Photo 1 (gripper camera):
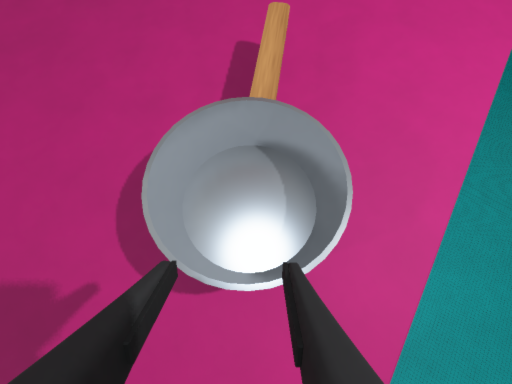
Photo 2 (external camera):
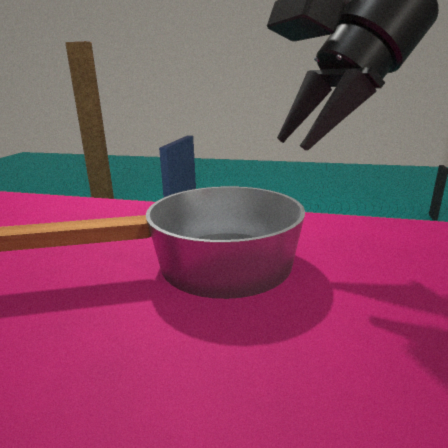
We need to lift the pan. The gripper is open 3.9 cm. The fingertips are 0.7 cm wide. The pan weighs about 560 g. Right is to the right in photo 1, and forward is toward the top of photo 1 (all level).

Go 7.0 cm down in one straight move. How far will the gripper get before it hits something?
About 5.4 cm
